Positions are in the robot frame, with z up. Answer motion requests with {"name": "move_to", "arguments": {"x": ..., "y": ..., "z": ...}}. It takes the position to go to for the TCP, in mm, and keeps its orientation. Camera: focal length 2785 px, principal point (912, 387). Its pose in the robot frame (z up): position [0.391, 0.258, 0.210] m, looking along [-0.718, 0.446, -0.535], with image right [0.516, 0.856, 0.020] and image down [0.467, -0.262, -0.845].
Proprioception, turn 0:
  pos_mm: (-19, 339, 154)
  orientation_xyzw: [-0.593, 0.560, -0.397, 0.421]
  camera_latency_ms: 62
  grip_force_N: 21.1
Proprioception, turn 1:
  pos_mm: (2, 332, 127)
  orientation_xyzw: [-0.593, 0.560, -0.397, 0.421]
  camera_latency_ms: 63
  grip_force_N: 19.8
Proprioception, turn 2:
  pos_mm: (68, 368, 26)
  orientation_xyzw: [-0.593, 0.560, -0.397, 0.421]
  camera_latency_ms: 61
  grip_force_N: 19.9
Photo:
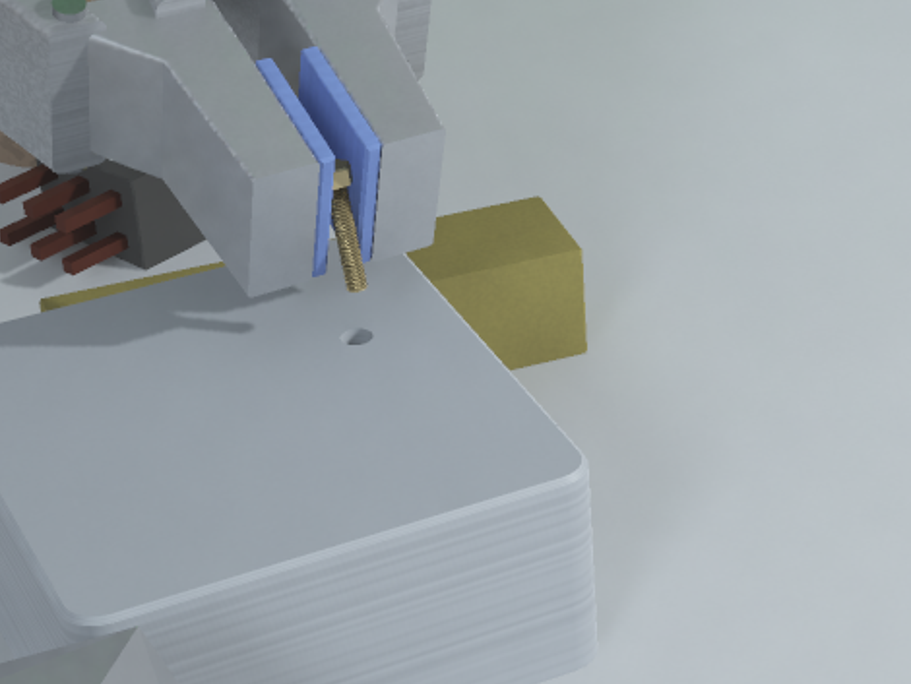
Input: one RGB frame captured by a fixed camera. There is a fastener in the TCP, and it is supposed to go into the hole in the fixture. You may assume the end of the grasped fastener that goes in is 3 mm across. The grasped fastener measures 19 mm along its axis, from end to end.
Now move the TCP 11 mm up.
{"name": "move_to", "arguments": {"x": 68, "y": 368, "z": 37}}

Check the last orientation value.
[-0.593, 0.560, -0.397, 0.421]

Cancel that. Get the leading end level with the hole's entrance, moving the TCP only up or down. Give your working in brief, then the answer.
Now at (68, 368, 26)
Move by (0, 0, -8)
x: 68 + 0 = 68
y: 368 + 0 = 368
z: 26 - 8 = 18
Answer: {"name": "move_to", "arguments": {"x": 68, "y": 368, "z": 18}}

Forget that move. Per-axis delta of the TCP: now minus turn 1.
(66, 36, -101)
